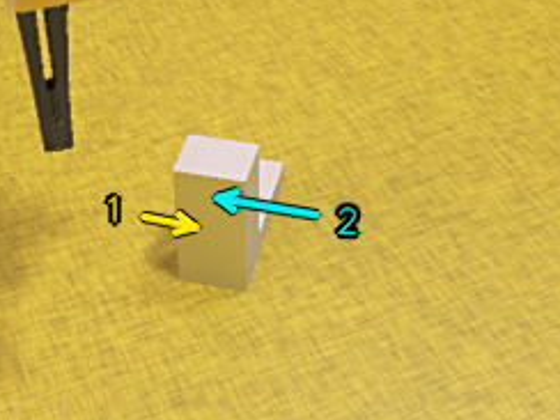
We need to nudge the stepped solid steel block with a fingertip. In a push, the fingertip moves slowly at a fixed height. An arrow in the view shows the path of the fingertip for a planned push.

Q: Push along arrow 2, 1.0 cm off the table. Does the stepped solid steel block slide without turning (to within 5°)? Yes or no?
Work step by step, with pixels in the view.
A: The push goes from (316, 215) to (217, 198).
In the view, it goes mostly left.
The center of mass is at (225, 210). Projected to the push's height, it's at (225, 235).
The push's line passes above the center of mass.
Pushing left, above the center of mass, turns it counterclockwise.
Answer: No
